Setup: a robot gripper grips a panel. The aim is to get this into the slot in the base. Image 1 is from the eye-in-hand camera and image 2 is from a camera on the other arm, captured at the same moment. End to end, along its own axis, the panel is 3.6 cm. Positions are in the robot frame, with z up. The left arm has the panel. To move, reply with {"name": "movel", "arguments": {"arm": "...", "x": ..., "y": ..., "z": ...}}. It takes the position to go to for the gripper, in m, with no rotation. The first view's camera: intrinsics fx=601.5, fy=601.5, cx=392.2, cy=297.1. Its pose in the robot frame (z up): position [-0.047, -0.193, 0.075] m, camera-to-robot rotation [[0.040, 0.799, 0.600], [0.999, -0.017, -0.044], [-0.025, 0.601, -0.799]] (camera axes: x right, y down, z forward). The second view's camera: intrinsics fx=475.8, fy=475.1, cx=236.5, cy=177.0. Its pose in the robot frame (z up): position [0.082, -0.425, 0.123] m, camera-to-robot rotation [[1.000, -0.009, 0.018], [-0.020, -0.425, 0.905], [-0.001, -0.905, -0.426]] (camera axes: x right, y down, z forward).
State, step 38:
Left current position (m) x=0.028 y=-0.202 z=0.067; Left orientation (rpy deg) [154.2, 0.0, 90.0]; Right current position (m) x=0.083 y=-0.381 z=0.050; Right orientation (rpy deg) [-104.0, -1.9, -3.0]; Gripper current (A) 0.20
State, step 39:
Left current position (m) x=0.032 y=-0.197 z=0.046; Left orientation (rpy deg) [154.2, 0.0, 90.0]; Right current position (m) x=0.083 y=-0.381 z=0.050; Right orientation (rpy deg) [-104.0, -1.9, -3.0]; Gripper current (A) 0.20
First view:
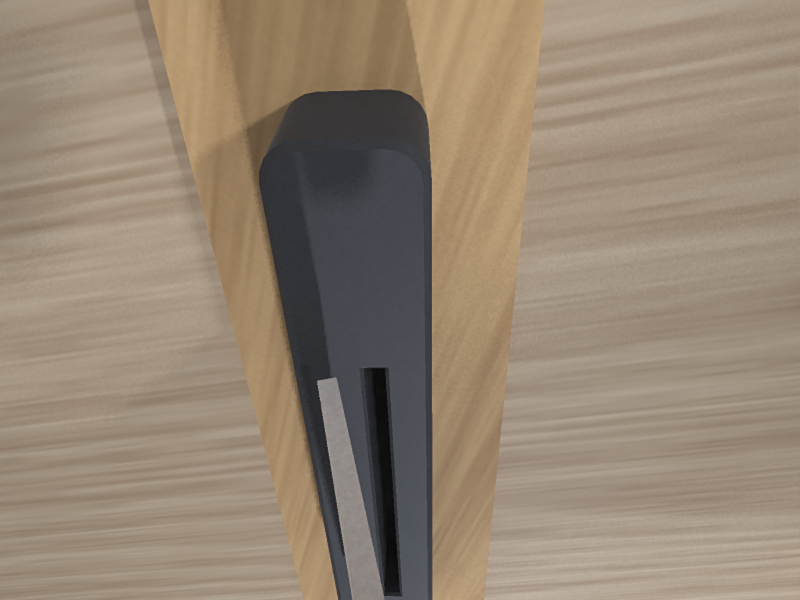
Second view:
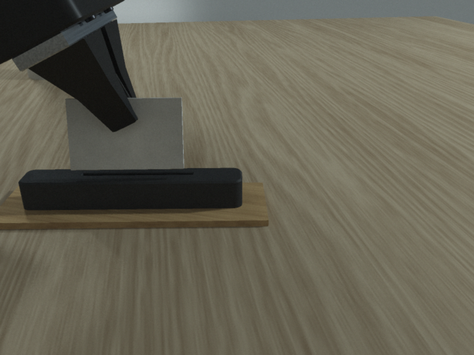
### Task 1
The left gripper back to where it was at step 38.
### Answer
{"name": "movel", "arguments": {"arm": "left", "x": 0.028, "y": -0.202, "z": 0.067}}
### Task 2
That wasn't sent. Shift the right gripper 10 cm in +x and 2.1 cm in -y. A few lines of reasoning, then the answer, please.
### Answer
Now at x=0.083 y=-0.381 z=0.050
Move by x=0.100 y=-0.021 z=0.000
x: 0.083 + 0.100 = 0.183
y: -0.381 - 0.021 = -0.402
z: 0.050 + 0.000 = 0.050
Answer: {"name": "movel", "arguments": {"arm": "right", "x": 0.183, "y": -0.402, "z": 0.050}}
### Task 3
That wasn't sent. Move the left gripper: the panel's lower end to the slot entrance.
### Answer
{"name": "movel", "arguments": {"arm": "left", "x": 0.036, "y": -0.192, "z": 0.041}}
